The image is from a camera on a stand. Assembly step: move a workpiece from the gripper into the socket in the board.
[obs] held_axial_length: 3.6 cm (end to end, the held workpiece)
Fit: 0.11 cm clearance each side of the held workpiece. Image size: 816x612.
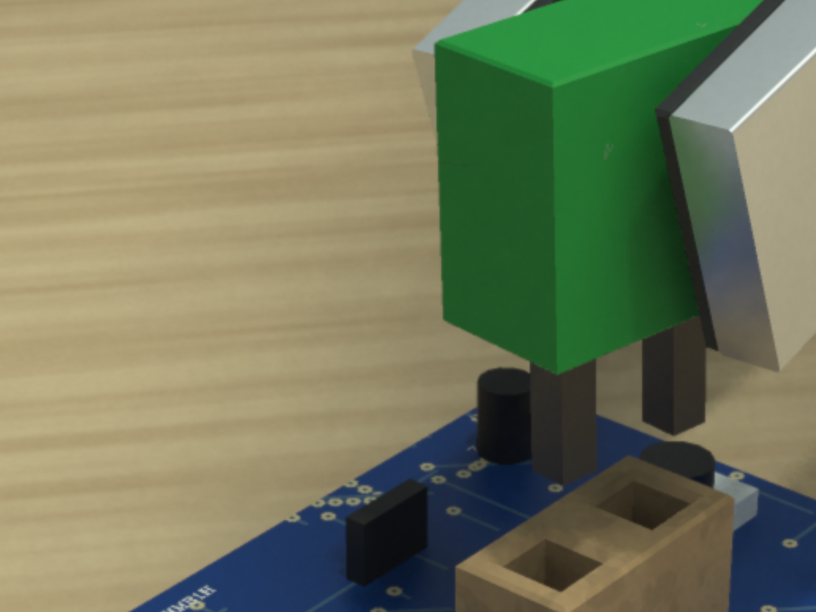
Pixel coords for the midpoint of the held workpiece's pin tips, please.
[620, 445]

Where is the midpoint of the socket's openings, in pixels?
[598, 527]

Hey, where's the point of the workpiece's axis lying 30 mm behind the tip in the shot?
[617, 93]

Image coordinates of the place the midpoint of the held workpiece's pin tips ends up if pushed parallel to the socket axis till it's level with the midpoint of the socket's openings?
[617, 514]

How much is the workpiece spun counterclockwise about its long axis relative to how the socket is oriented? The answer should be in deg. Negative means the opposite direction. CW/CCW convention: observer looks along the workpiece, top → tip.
-10.2

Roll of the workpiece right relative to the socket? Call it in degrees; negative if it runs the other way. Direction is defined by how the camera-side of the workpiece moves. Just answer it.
-10.2

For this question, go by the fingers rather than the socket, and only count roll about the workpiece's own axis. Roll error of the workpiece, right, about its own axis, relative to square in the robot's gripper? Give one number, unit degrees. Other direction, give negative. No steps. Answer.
-10.2

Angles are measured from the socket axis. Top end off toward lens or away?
away

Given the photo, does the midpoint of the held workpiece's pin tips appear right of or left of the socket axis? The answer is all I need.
Right

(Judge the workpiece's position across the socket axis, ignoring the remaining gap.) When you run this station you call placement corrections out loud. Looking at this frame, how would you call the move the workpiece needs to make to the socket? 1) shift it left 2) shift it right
1

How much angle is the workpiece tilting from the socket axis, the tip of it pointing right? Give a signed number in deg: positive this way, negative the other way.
2.2

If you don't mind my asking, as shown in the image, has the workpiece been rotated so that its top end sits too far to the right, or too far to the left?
Its top end sits 2.2° too far to the left.

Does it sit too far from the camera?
Yes.
